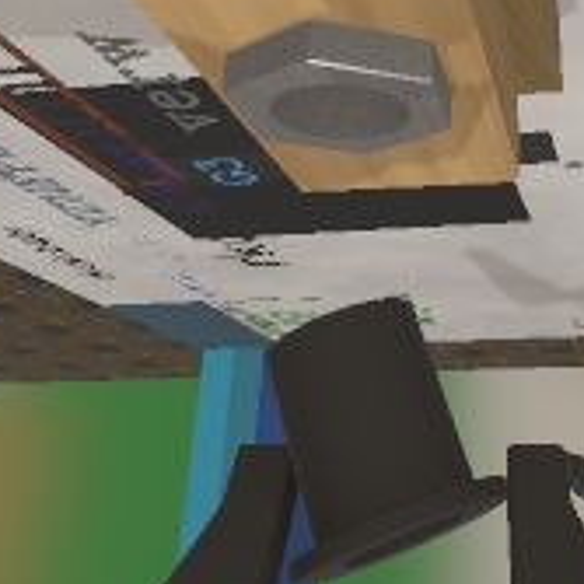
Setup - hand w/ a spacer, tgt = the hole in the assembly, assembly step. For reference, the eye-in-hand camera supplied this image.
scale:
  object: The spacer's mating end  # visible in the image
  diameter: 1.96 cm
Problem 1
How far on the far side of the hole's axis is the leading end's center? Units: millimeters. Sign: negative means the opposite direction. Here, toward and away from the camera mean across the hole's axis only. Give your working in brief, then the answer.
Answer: Leading end at [340, 333], hole at [340, 113]
Gap along the axis ≈ 32.2 mm
Pushed straight in, it lands at [354, 99]
Its miss has a component of 14.4 px towards the camera
Scale that way ≈ 2.74 px/mm
Offset = 14.4 / 2.74 = 5.3 mm
So: -5.3

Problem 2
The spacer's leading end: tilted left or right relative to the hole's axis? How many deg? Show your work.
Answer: Leading end at [340, 333]
20 mm back along its center line: [391, 497]
If it were straight, that would be at [329, 510]
The difference has a component of 60.3 px right
At about 8.58 px/mm, that's 60.3 / 8.58 = 7.0 mm
Its tail end leans asin(7.0 / 20) = 20° that way, so its leading end points left
So: left, 20 degrees

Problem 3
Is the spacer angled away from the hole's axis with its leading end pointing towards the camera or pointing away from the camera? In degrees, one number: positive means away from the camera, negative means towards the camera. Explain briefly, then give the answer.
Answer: If it were straight, the spacer would be seen about 79° from end-on
It's seen about 74° from end-on
Its tail end leans 79 - 74 = 5° towards the camera, so its leading end points away from the camera
So: +5

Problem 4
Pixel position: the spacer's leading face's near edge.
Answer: [339, 308]

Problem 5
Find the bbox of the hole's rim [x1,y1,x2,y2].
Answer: [269, 84, 410, 139]

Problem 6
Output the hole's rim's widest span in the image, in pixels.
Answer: 141 px

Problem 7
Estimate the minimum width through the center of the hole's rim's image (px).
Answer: 55 px

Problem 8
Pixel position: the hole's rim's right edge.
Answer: [410, 117]

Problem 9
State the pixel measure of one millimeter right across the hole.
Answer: 6.8
